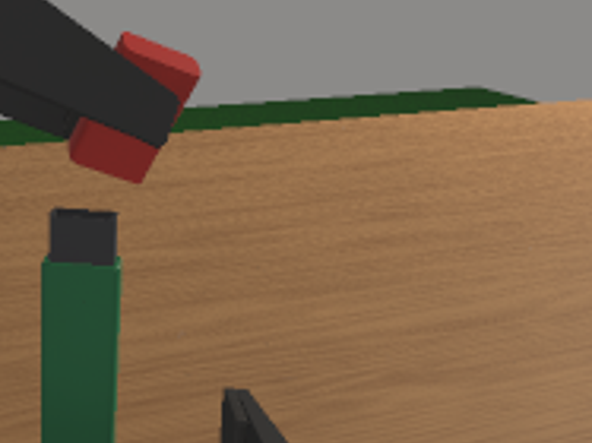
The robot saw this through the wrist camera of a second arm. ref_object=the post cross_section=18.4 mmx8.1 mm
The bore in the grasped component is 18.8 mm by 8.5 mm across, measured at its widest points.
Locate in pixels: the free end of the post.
(83,213)
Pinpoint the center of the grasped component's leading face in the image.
(104,163)
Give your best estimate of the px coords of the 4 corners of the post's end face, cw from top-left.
(53,207), (118,211), (114,220), (47,215)
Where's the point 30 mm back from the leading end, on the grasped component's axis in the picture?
(155,66)
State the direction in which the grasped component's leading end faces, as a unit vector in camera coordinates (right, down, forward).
[-0.40, 0.71, 0.59]
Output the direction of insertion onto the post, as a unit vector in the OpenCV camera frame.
[-0.02, 0.91, 0.40]
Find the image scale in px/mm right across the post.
3.6
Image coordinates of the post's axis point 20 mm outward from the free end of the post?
(85,141)
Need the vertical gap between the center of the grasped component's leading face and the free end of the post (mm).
15.2 mm
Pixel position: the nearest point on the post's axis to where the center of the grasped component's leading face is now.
(84,159)
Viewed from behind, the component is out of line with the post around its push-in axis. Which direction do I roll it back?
Clockwise
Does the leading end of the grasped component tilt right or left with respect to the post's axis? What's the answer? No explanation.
Left
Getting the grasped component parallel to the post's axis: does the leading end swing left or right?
Right
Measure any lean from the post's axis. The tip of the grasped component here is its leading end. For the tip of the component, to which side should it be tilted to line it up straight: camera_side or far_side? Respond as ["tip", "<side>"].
["tip", "camera_side"]
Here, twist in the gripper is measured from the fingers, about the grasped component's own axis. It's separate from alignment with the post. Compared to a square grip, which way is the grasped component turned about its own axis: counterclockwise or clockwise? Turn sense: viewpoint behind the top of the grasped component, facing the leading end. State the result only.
Clockwise
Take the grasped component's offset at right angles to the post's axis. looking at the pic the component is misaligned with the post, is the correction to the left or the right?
to the left
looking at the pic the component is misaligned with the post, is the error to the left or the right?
to the right
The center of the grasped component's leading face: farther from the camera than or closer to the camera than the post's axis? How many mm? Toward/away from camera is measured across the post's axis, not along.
Hard to tell from this view: somewhere between 8.0 mm closer and 4.0 mm farther. I'd look again from closer, or from another side.
